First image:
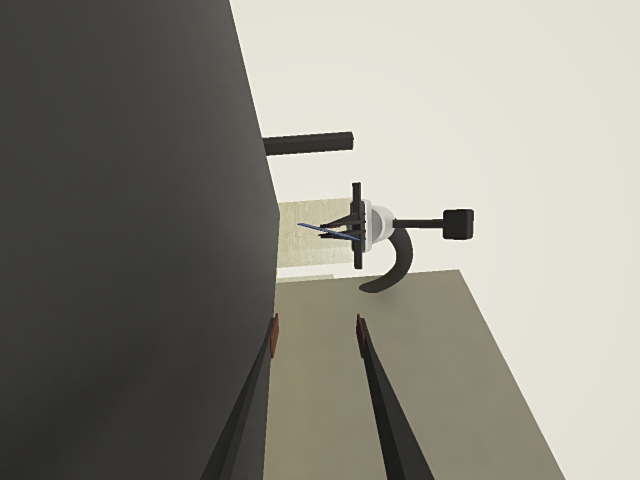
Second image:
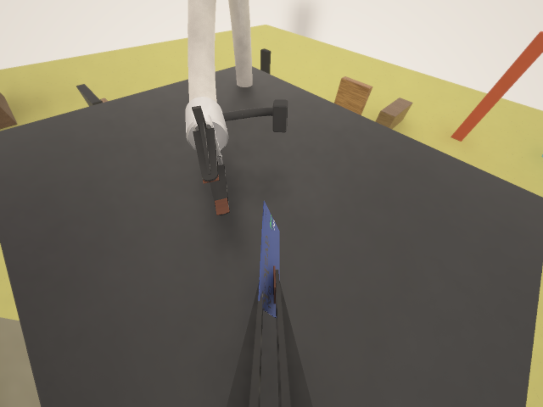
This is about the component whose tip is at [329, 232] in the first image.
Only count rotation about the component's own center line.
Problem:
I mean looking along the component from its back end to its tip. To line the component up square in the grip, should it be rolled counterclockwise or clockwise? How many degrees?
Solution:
Clockwise, 17 deg
